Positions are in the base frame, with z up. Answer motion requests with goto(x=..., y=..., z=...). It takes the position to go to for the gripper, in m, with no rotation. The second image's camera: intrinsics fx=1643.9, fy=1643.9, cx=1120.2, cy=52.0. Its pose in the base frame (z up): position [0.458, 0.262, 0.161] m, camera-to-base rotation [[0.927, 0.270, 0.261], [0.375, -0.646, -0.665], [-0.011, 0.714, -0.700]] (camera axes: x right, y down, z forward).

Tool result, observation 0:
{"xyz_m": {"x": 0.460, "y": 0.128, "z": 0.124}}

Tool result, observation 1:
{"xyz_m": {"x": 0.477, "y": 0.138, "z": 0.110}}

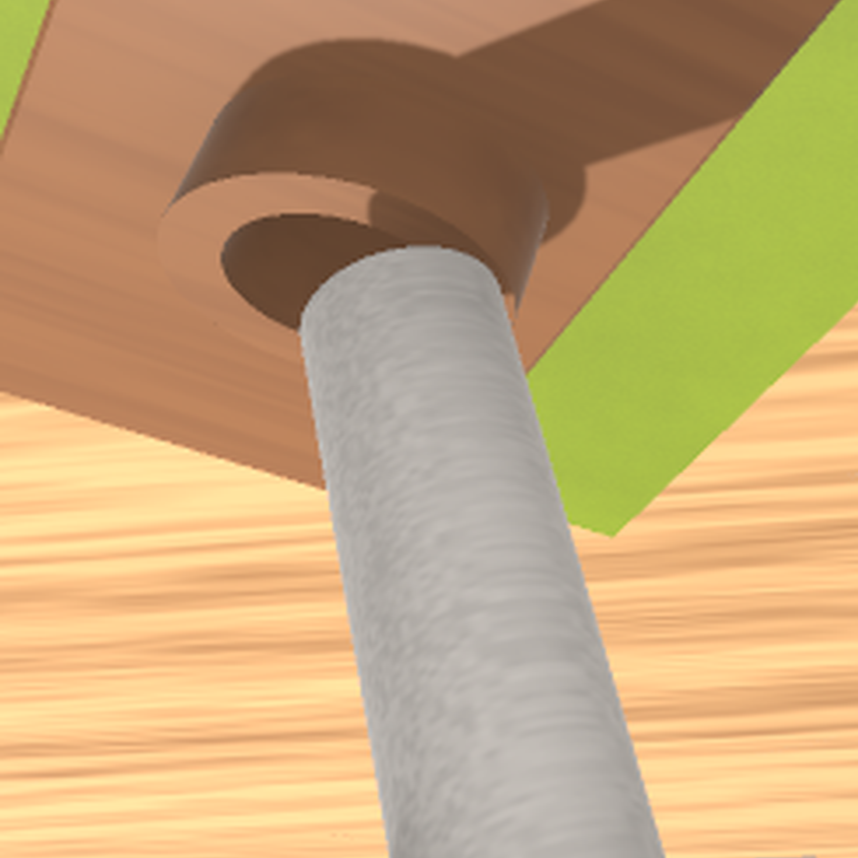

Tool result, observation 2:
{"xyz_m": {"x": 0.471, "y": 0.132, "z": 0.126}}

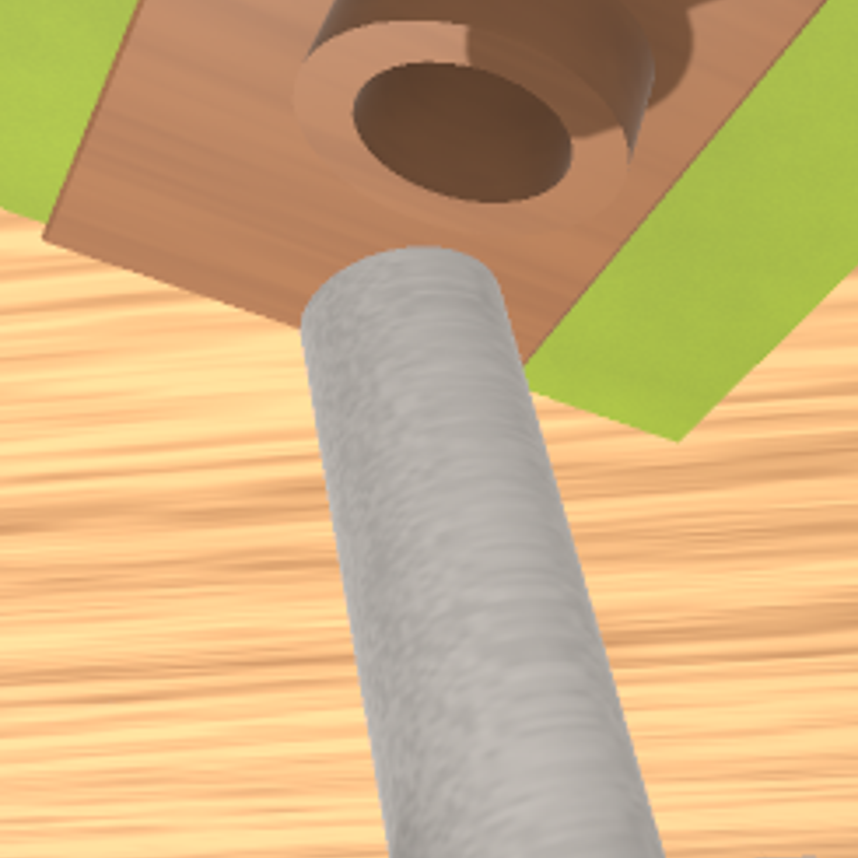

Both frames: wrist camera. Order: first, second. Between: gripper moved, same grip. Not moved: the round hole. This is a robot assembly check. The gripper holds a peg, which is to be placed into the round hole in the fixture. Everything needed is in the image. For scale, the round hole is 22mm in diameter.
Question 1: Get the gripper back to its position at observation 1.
goto(x=0.477, y=0.138, z=0.110)

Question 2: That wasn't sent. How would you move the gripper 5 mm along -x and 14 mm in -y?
goto(x=0.466, y=0.118, z=0.126)

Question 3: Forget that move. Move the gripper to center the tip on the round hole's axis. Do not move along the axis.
goto(x=0.471, y=0.132, z=0.126)
